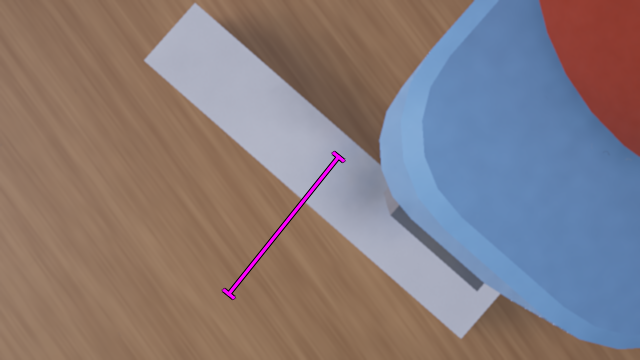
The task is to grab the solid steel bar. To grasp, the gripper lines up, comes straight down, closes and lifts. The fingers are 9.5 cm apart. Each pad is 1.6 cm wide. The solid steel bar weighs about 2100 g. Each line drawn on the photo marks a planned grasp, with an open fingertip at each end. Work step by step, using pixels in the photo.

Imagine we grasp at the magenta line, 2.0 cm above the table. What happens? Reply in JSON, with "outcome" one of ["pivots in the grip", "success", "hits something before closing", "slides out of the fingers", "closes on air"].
Open fingertips: (228, 293) and (338, 156)
Way in: a finger hits the solid steel bar at (334, 141).
Answer: {"outcome": "hits something before closing"}
